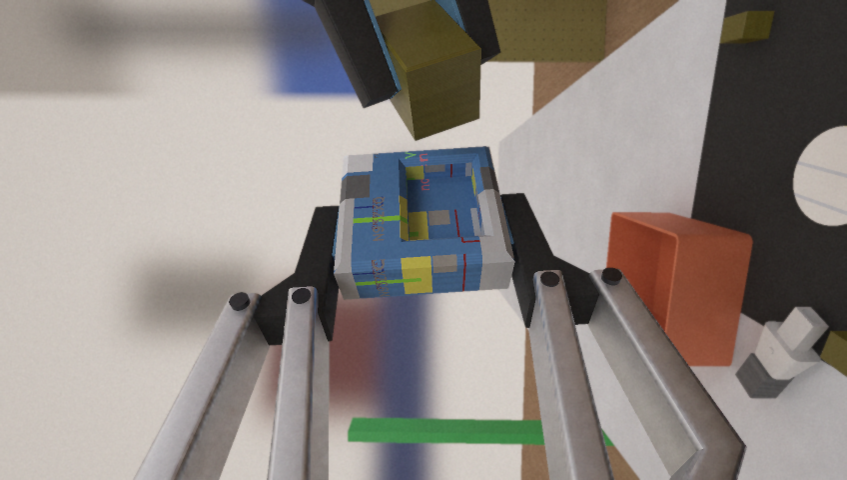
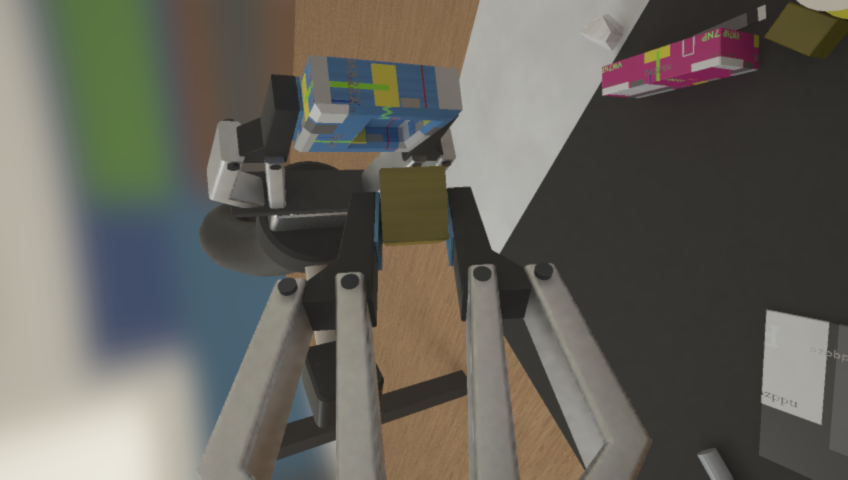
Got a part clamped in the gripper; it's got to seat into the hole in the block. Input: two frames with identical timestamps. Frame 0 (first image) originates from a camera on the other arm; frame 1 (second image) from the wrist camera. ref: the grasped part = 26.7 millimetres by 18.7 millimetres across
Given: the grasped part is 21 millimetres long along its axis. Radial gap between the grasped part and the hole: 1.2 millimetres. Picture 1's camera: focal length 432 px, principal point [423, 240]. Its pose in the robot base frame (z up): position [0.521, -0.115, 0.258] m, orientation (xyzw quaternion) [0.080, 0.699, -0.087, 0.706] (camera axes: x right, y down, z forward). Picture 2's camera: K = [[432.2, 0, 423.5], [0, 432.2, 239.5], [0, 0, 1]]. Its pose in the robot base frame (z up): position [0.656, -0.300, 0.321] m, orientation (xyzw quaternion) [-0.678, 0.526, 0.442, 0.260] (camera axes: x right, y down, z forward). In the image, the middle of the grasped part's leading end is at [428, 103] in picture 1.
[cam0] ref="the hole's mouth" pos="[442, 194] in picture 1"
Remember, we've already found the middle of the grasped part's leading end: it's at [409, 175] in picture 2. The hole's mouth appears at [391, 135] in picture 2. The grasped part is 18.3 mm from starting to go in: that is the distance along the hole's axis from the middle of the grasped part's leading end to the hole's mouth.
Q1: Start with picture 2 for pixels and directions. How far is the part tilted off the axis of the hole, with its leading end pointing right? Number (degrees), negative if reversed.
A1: 3
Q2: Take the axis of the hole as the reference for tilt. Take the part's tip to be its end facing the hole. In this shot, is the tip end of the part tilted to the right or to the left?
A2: It's tilted to the right.
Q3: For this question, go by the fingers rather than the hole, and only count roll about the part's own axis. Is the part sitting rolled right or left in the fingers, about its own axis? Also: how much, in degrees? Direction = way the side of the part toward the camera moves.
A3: Right, 3°
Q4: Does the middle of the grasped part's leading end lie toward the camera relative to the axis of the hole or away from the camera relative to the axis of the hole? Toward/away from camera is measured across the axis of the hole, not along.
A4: Toward
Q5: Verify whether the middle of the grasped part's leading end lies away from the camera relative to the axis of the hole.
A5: No
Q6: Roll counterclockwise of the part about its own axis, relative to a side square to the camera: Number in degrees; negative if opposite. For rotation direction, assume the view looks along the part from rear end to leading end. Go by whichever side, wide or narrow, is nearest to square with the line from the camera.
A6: -3
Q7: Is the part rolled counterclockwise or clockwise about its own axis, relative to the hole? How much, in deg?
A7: Counterclockwise, 19°
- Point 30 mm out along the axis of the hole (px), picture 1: [442, 106]
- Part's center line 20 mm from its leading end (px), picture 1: [422, 35]
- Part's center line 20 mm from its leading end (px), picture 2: [413, 239]
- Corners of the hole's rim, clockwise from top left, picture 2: [375, 121], [436, 122], [404, 147], [352, 146]
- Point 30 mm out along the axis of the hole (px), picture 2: [401, 219]
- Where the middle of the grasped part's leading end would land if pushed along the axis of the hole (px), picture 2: [403, 118]
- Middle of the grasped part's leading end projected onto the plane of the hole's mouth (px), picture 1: [430, 153]
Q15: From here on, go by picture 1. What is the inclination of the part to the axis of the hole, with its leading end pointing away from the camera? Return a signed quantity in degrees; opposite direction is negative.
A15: 1
